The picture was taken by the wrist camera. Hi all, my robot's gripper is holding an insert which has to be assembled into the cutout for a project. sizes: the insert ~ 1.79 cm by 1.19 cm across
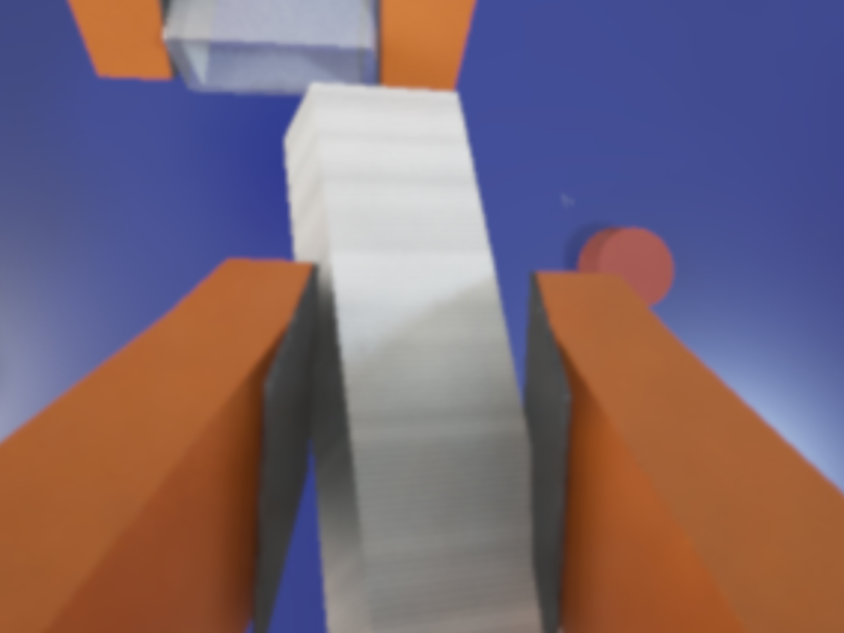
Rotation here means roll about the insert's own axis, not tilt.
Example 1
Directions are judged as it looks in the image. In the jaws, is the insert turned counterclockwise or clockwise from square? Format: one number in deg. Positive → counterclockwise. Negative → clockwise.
-19
